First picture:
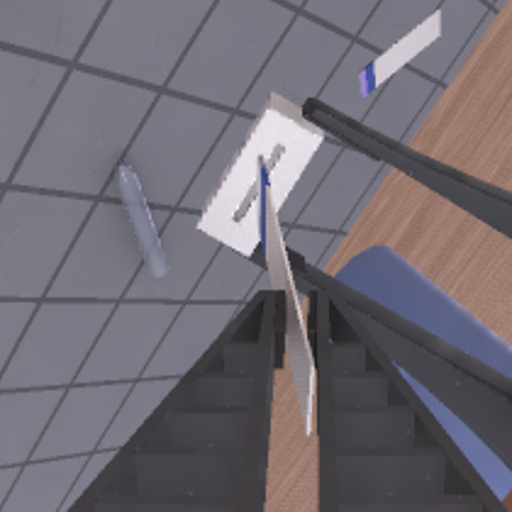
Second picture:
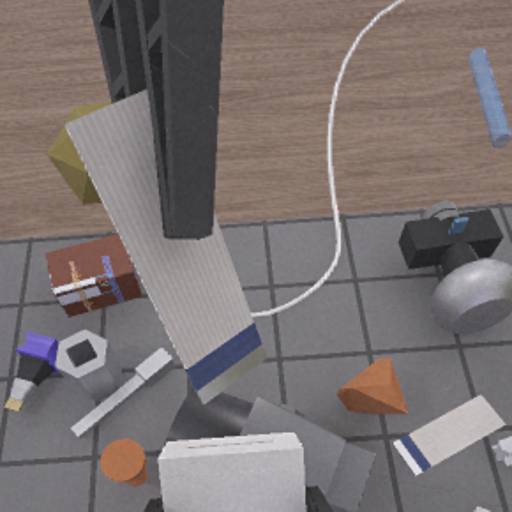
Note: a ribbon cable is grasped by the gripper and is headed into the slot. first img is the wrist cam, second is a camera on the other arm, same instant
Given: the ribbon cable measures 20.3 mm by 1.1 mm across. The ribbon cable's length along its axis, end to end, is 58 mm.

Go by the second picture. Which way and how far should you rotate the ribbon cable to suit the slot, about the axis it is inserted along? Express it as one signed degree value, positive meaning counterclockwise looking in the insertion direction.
-32°

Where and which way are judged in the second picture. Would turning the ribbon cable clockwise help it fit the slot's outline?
Yes.

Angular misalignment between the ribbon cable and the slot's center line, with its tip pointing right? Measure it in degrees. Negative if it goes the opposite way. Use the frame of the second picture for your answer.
16

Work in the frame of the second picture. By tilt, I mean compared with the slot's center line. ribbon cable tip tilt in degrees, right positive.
16

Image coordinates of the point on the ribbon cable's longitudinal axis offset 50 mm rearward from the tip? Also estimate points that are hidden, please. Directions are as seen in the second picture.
(140, 155)

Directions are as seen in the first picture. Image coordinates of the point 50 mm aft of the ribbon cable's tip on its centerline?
(301, 366)

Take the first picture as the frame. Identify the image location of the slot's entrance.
(258, 183)

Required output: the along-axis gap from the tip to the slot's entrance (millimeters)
16 mm

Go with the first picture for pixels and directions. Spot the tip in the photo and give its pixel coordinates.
(260, 191)

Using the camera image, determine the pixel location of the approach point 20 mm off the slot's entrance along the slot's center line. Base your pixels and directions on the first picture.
(253, 205)

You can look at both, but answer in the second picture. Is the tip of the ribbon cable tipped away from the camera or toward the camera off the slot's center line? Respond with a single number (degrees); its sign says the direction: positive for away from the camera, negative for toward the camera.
24

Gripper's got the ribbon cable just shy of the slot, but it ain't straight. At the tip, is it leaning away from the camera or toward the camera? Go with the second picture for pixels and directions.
Away

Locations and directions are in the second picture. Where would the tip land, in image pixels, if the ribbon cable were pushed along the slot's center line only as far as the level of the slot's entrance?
(240, 443)

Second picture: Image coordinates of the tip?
(235, 380)

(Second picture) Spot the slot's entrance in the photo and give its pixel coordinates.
(230, 443)

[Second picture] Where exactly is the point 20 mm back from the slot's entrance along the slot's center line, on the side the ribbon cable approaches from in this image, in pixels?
(224, 362)

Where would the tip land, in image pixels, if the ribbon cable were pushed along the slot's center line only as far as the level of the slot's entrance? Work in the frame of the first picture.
(263, 175)
